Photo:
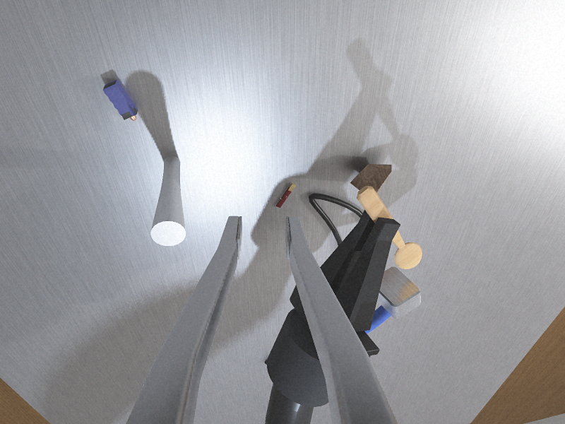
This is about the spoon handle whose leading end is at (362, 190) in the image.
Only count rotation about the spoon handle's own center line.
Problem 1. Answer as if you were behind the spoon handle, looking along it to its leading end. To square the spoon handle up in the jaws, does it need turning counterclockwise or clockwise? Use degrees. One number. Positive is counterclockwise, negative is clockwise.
-7.1
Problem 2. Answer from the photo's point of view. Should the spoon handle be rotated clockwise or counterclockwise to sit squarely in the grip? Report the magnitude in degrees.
Counterclockwise, 7.1 degrees
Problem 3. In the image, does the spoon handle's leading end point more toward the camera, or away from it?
Toward
